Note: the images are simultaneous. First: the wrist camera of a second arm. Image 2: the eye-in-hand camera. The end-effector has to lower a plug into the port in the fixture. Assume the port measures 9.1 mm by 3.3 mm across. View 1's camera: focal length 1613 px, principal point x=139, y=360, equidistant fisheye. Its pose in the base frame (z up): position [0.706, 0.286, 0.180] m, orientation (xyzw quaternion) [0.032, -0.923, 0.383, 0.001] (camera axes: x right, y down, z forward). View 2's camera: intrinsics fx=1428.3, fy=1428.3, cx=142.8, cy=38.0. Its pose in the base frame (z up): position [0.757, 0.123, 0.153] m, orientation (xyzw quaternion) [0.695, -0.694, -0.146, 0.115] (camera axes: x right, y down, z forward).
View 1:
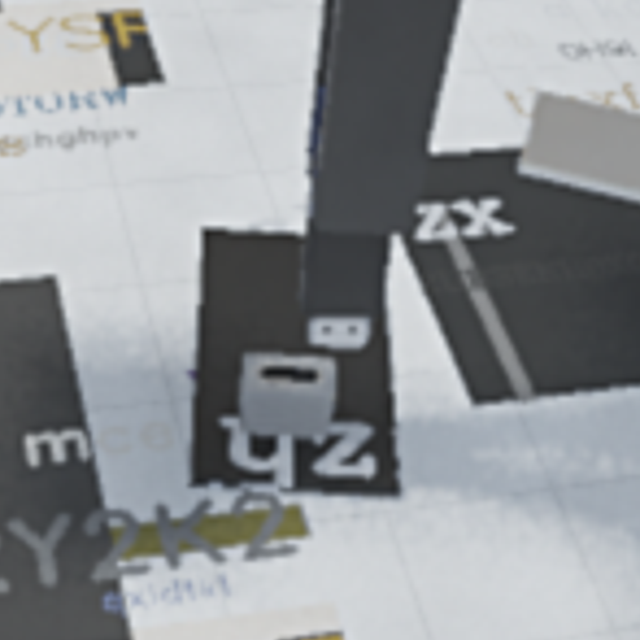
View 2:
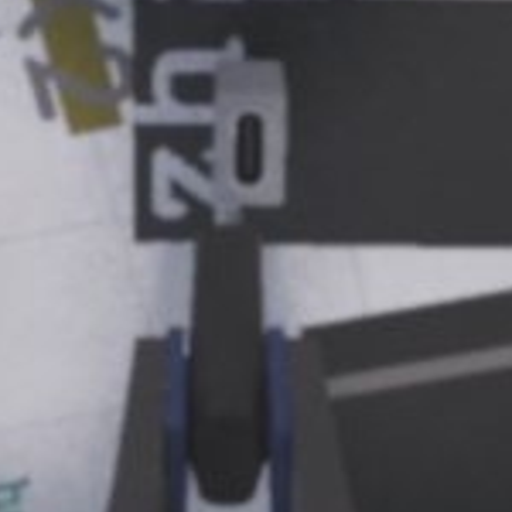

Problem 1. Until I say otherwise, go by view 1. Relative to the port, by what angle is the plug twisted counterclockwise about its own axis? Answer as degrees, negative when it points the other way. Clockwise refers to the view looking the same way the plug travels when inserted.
2
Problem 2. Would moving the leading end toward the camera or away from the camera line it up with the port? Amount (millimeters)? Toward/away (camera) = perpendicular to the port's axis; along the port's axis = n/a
1.6 mm away
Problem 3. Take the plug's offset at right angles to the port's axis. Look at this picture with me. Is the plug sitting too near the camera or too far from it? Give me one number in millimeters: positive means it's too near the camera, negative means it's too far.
+1.6 mm
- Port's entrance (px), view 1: x=289, y=374
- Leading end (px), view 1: x=337, y=340
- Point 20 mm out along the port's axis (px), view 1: x=302, y=273
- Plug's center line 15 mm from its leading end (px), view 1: x=346, y=262
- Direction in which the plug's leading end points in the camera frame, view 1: [0.01, 0.70, 0.72]
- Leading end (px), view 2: x=228, y=241
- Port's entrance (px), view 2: x=249, y=149
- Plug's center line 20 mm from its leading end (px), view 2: x=227, y=344
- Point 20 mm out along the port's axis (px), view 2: x=254, y=240
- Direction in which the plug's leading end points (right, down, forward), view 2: [0.06, -0.33, 0.94]
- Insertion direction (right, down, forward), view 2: [0.04, -0.36, 0.93]
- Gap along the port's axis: 9.7 mm
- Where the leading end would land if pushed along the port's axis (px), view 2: x=227, y=198
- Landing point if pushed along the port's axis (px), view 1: x=330, y=387
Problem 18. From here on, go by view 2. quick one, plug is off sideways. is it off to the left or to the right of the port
to the left
